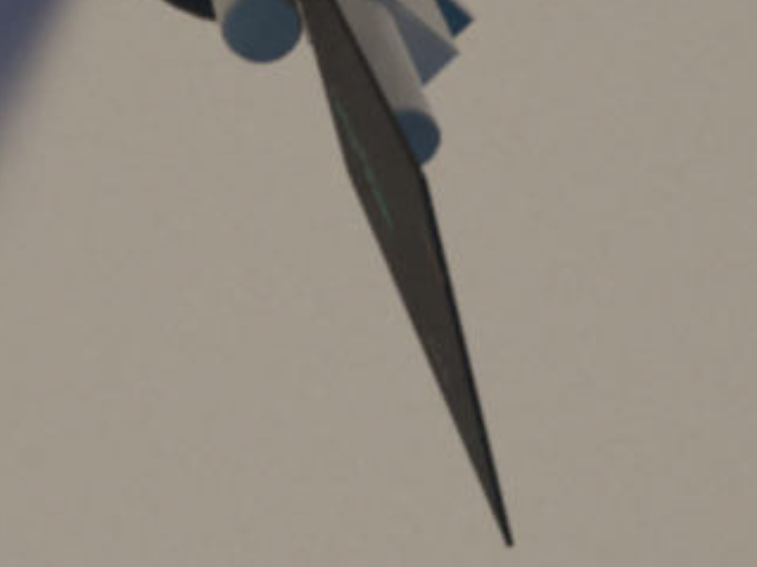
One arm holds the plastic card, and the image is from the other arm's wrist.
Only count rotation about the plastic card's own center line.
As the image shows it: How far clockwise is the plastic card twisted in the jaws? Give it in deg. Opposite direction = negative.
32
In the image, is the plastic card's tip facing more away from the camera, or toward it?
toward
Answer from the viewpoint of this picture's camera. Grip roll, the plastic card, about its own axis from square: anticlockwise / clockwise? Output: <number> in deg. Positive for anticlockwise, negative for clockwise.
-32
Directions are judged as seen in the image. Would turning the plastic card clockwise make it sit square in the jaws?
no
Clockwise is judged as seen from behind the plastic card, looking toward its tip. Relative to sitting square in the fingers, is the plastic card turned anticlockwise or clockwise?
anticlockwise
